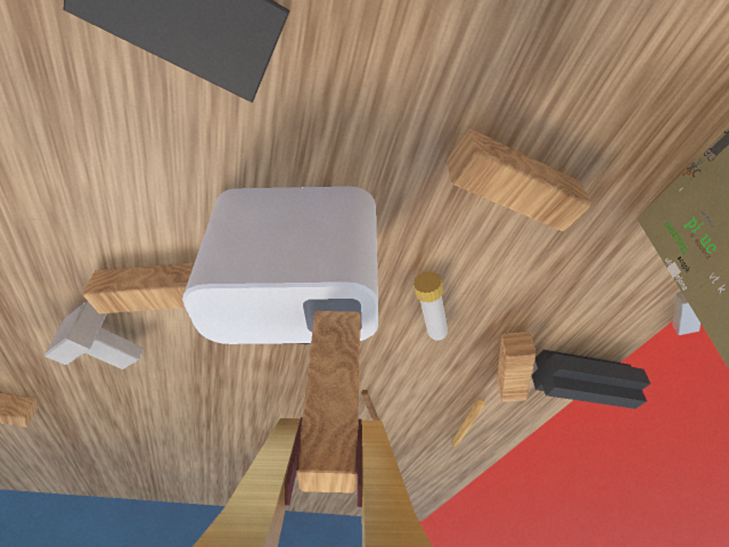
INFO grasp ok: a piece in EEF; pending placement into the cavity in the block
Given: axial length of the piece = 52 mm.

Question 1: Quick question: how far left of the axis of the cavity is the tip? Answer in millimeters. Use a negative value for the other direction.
-1.7
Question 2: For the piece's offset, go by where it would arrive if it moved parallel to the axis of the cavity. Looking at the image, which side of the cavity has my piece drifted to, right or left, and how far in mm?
Right, 1.7 mm
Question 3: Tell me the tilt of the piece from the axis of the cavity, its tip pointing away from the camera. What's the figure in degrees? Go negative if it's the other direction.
0
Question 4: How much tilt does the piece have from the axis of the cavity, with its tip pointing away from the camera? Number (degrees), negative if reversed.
0
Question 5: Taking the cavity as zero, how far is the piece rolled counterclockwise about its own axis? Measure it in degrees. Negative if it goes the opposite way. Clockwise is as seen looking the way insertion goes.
-4
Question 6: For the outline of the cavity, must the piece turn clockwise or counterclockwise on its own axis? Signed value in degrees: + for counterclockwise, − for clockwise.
+4
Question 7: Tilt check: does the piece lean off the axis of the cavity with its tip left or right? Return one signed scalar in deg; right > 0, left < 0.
+1
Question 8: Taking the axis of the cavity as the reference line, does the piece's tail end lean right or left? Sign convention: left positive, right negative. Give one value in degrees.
+1
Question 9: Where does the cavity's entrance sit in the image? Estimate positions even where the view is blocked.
(333, 316)
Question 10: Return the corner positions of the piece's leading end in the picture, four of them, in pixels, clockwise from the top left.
(315, 310), (359, 312), (358, 337), (317, 336)
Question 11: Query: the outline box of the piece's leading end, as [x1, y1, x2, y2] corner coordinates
[315, 310, 359, 337]
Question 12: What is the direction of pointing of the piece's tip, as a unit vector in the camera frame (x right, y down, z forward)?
[0.01, -0.73, 0.68]
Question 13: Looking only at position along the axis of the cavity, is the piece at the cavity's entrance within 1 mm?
no
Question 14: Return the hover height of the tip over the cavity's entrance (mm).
2.8
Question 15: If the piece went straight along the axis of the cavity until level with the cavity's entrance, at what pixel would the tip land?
(338, 317)
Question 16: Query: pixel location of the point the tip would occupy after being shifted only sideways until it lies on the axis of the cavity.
(332, 323)
